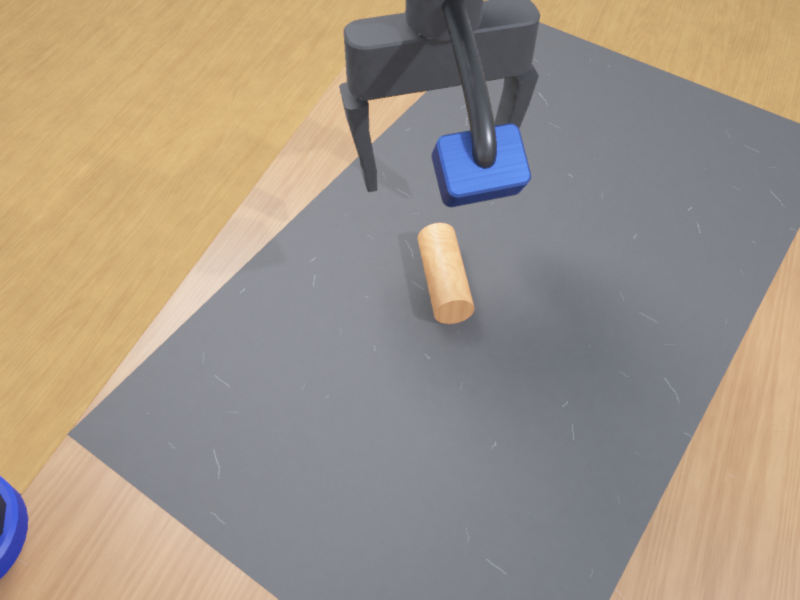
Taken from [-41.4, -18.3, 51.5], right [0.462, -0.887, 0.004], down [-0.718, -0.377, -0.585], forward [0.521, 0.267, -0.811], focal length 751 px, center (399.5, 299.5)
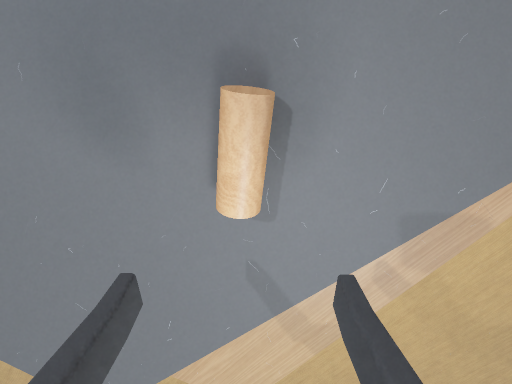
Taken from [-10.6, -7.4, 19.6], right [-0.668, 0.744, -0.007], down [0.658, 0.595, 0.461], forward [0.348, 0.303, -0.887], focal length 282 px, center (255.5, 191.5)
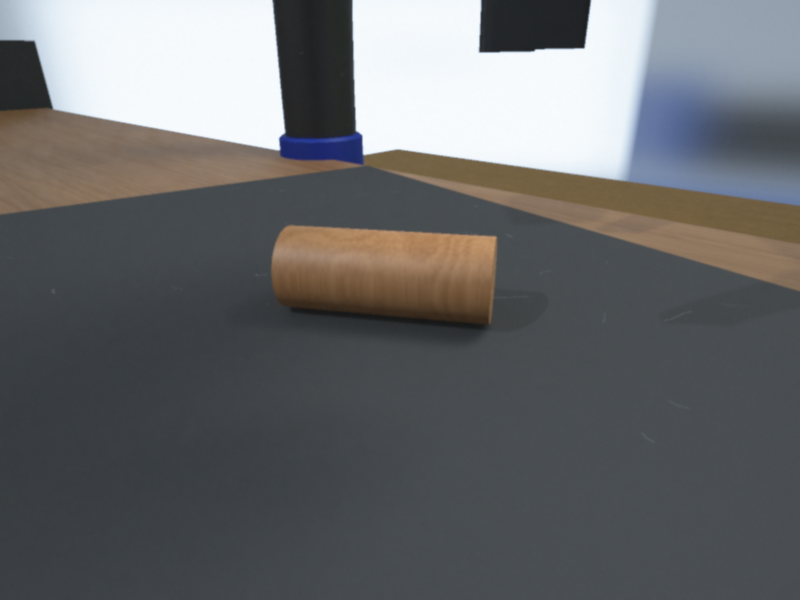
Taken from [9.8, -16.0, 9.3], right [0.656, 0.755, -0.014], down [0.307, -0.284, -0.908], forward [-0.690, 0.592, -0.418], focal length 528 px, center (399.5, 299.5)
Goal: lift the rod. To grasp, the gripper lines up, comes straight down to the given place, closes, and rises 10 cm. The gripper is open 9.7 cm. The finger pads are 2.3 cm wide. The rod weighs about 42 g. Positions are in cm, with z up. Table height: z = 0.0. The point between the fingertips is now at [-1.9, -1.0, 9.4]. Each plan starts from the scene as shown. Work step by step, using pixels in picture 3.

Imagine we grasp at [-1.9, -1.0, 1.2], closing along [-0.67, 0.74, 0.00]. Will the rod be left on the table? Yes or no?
Open fingertips: [506, 350] and [494, 246]
Their height above the table: 1.2 cm
Way in: clear.
The fingers overlap it by 2.1 cm from their tips.
Width at the pads: 3.2 cm
Once gripped, the pads press on it head-on.
Weight: about 42 g
Center of mass: [387, 273], 3.9 cm horizontally from the middle of where it's gripped
The pads can hold that.
Answer: No

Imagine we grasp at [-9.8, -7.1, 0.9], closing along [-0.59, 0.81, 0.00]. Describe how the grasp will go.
Open fingertips: [191, 333] and [302, 243]
Their height above the table: 0.9 cm
Way in: clear.
Between the pads: nothing. They close 0.4 cm to the side of it.
Answer: The fingers miss it, and close on air.

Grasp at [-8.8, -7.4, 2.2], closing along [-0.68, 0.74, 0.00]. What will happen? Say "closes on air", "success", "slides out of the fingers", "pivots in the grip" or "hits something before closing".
Open fingertips: [204, 312] and [294, 223]
Their height above the table: 2.2 cm
Way in: clear.
The fingers overlap it by 1.1 cm from their tips.
They meet a corner or a slope.
That's too steep for friction to hold.
Answer: slides out of the fingers

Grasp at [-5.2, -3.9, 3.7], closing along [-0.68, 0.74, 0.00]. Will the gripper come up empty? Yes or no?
Open fingertips: [360, 269] and [398, 192]
Their height above the table: 3.7 cm
Way in: clear.
Between the pads: nothing. They close 0.4 cm short of it.
Answer: Yes

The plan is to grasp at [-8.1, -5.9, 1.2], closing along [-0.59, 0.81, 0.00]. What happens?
Open fingertips: [246, 330] and [341, 240]
Their height above the table: 1.2 cm
Way in: clear.
The fingers overlap it by 2.1 cm from their tips.
Width at the pads: 3.2 cm
Once gripped, the pads press on it head-on.
Weight: about 42 g
Center of mass: [387, 273], 3.6 cm horizontally from the middle of where it's gripped
The pads can hold that.
Answer: It's held firmly, and lifts cleanly.
